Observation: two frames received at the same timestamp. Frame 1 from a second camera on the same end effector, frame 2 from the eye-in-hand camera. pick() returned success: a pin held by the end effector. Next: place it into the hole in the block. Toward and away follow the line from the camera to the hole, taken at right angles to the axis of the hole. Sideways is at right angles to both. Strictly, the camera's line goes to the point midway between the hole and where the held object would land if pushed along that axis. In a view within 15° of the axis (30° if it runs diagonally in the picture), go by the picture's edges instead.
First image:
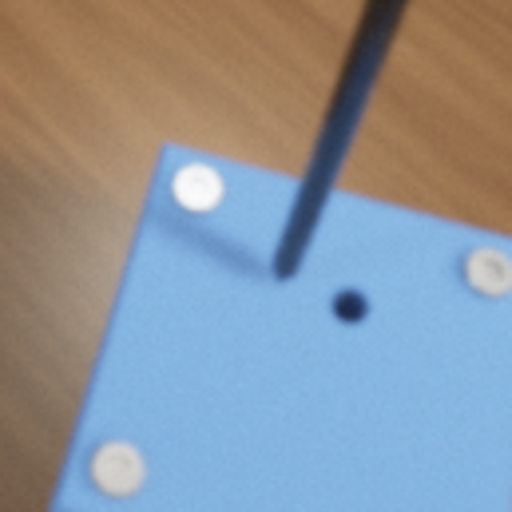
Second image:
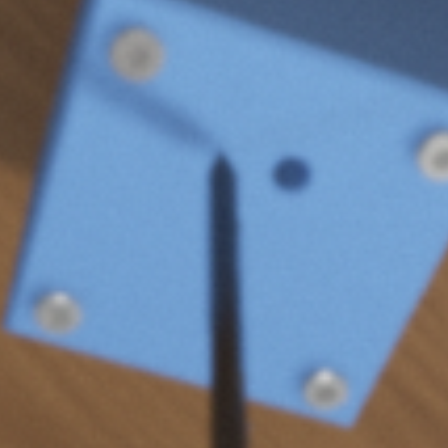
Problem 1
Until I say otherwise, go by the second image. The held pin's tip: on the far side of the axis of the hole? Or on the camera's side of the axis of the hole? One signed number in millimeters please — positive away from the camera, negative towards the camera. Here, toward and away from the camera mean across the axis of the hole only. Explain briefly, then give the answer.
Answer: The second image: tip at (221, 152), hole at (290, 175)
The first image: tip at (279, 281), hole at (349, 304)
Let g be the gap along the axis, d the offset away from the second image's camera, and s the offset to the right in the second image
s ≈ -7.1 mm
In the second image it looks -2.6 mm out along the axis: 0.51 g + 0.86 d + 0.04 s = -2.6
In the first image it looks -1.0 mm out along the axis: 0.39 g - 0.8 d + 0.46 s = -1.0
Solving: g = 0.1 mm, d = -2.8 mm
Final answer: -2.8
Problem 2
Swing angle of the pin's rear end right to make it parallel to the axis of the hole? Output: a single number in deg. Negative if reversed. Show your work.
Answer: Tip at (221, 152)
30 mm back along its center line: (226, 332)
If it were straight, that would be at (214, 331)
The difference has a component of 11.9 px right
At about 11.42 px/mm, that's 11.9 / 11.42 = 1.0 mm
Its rear end leans asin(1.0 / 30) = 2° that way, so its tip points left
Final answer: -2
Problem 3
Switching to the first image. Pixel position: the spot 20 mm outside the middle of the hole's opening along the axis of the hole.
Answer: (381, 228)
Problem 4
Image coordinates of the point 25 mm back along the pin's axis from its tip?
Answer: (318, 180)
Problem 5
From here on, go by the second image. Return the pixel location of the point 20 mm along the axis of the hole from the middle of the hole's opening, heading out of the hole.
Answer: (293, 290)
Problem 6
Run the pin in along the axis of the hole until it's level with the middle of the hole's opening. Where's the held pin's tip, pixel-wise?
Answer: (221, 151)
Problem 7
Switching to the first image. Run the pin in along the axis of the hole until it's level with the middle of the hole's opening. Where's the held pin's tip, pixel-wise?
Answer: (279, 281)
